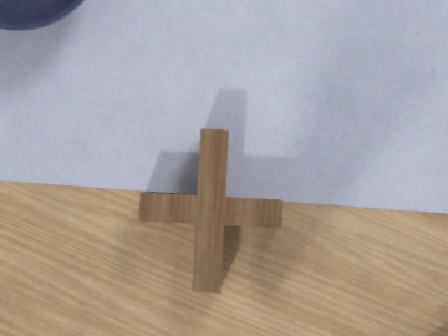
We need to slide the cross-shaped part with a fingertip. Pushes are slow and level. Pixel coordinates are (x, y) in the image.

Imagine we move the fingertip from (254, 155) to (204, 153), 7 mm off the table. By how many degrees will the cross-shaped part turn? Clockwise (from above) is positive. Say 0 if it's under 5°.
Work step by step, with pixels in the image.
In the image, it goes mostly left.
The center of mass is at (210, 210).
The push's line passes above the center of mass.
Pushing left, above the center of mass, turns it counterclockwise.
Answer: -26
